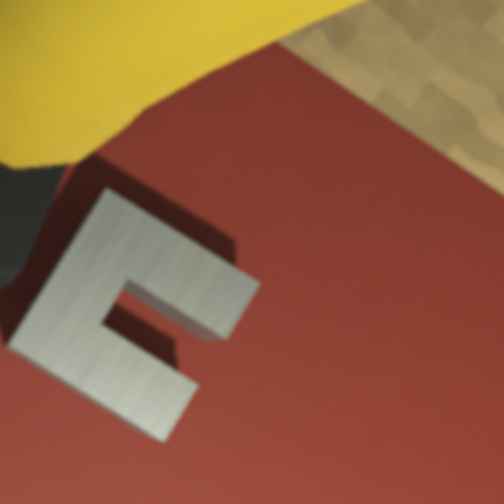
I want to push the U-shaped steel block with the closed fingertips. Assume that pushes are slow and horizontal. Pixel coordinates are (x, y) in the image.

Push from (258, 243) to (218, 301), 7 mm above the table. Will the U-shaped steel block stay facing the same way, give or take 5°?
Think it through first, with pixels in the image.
In the image, it goes mostly down.
The center of mass is at (121, 312). Projected to the push's height, it's at (117, 313).
The push's line passes right of the center of mass.
Pushing down, right of the center of mass, turns it clockwise.
Answer: No.
